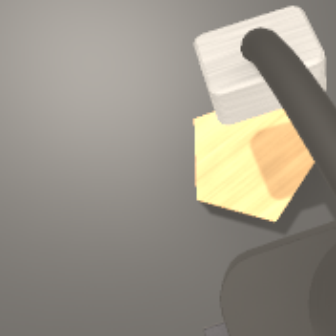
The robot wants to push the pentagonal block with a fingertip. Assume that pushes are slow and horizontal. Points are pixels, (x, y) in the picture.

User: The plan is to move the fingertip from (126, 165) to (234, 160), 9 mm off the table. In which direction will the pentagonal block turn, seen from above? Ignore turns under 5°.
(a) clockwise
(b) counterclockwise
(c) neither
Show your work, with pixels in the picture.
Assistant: In the picture, it goes mostly right.
The center of mass is at (250, 158).
The push's line passes through the center of mass.
Pushing right, through the center of mass, slides it with almost no turn.
Answer: c
